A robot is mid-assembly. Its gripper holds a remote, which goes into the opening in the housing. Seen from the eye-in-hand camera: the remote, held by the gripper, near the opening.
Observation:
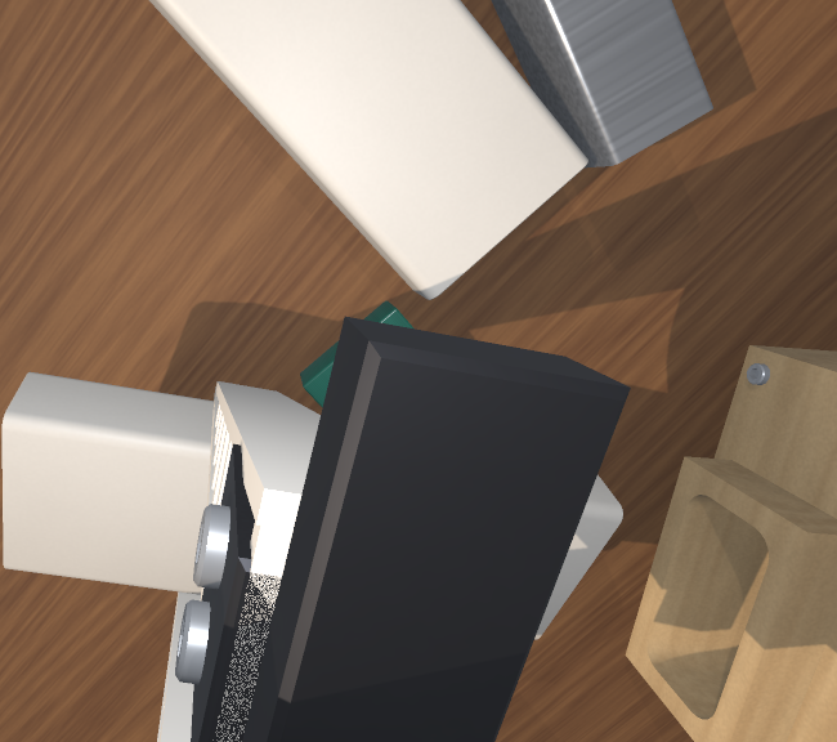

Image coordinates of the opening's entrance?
(700, 604)
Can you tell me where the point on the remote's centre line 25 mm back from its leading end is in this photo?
(450, 535)
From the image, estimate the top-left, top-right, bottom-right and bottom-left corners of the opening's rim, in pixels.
(693, 486), (776, 542), (708, 731), (642, 652)
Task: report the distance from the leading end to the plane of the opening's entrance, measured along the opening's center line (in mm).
34
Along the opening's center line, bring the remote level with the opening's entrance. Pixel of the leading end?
(714, 564)
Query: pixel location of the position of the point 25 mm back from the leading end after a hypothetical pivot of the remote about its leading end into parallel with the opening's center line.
(445, 542)
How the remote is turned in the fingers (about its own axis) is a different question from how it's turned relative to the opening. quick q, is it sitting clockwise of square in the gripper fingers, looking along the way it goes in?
yes
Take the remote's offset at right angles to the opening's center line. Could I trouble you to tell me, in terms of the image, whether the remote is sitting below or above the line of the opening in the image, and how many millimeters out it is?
Above, 9 mm
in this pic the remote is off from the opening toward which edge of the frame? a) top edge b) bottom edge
a
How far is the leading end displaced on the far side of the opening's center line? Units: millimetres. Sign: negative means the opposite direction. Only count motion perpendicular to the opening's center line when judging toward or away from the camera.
-6
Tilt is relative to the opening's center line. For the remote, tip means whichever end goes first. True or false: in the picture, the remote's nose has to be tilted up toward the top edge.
True
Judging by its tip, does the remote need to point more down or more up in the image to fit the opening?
up
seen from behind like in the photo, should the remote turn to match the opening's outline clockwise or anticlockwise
anticlockwise
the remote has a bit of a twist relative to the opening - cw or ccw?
cw
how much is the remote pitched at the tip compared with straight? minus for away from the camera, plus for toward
-7.0°
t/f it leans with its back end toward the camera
true
